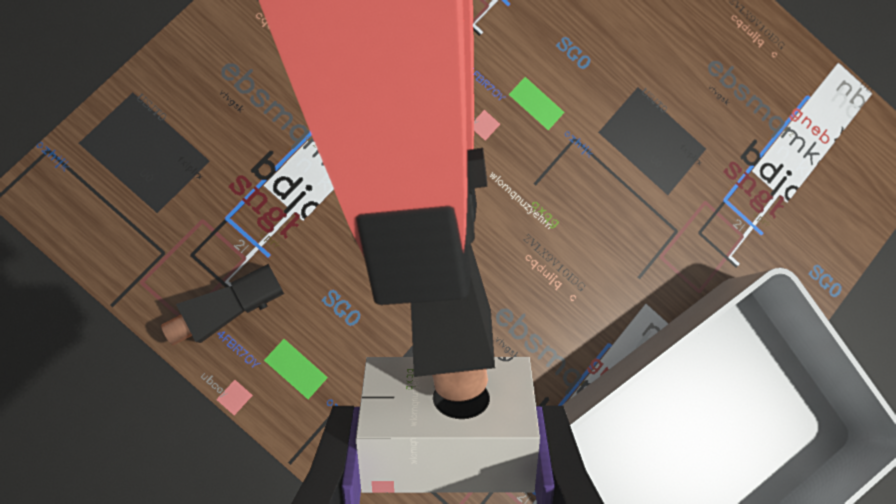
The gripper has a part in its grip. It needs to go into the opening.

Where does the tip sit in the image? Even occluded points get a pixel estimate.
(461, 383)
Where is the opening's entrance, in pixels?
(461, 397)
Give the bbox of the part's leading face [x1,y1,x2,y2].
[436, 367, 486, 400]
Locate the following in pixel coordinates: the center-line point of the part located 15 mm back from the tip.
(451, 322)
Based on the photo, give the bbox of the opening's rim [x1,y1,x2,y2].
[433, 378, 489, 418]
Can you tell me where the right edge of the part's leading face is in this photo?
(486, 381)
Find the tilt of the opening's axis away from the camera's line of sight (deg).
44°
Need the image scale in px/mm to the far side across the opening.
3.6
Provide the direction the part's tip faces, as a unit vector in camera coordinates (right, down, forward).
[0.14, 0.86, 0.49]
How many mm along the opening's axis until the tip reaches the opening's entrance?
2.4 mm
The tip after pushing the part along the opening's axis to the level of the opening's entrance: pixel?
(461, 392)
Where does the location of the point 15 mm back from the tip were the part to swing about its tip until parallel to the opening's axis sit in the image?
(462, 326)
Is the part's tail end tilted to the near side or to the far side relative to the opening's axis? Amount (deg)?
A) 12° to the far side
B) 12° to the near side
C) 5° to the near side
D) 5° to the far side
D
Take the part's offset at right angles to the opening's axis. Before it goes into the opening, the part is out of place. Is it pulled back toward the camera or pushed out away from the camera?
Pushed out
